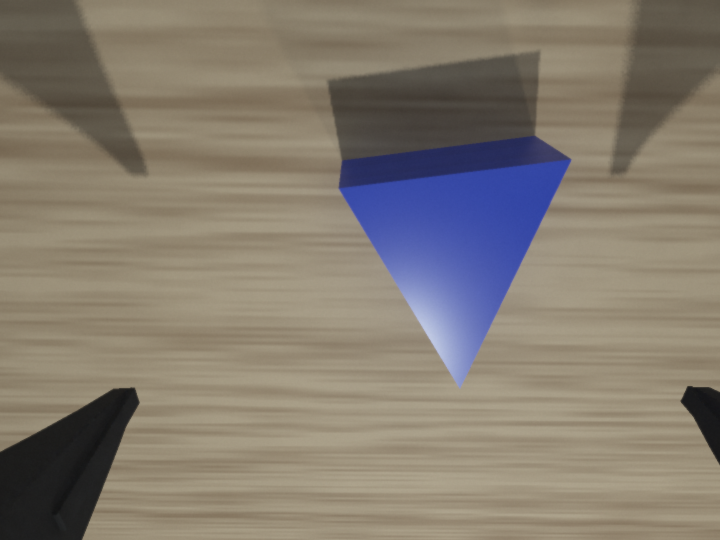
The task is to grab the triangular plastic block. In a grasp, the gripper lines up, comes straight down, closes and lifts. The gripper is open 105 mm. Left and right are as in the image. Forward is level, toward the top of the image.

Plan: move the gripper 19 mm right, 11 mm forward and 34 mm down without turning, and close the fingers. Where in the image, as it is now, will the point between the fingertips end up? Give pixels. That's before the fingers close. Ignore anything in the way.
[475, 260]

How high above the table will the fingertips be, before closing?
6 mm

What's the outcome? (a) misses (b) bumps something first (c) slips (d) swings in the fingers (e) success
e
